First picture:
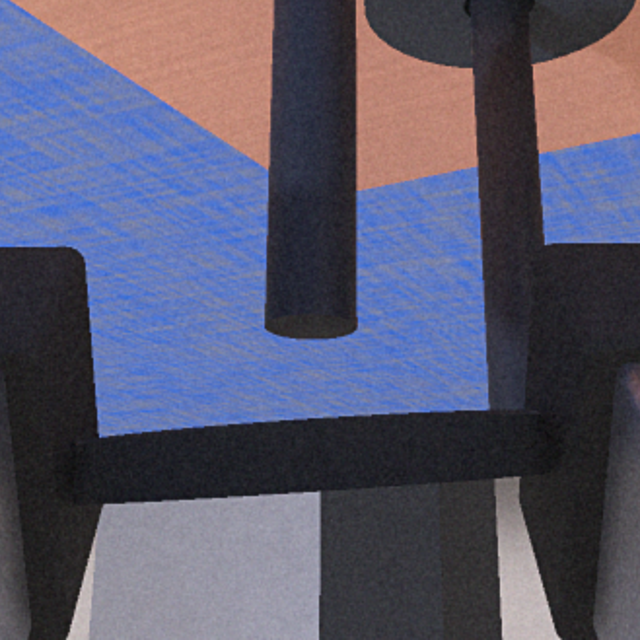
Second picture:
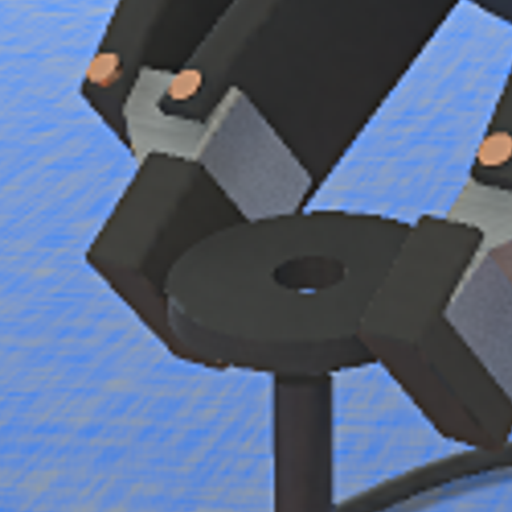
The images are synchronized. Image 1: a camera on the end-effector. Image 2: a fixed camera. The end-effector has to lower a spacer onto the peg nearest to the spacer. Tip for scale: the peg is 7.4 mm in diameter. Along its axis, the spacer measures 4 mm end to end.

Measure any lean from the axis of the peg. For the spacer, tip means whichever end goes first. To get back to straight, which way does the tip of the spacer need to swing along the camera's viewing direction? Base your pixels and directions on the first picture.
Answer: Away from the camera

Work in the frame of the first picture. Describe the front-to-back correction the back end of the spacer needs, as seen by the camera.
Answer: Leaning toward the camera

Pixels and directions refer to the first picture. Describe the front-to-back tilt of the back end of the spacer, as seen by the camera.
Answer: Leaning away from the camera

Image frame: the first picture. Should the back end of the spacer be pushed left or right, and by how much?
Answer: Left, 4°

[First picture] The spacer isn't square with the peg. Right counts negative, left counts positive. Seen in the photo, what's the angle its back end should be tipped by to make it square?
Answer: 4°

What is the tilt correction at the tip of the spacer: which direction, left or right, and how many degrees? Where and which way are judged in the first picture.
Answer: Right, 4°

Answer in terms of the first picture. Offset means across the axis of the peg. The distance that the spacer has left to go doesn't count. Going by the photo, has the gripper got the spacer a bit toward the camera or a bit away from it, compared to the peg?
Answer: A bit toward the camera, 2.1 mm.
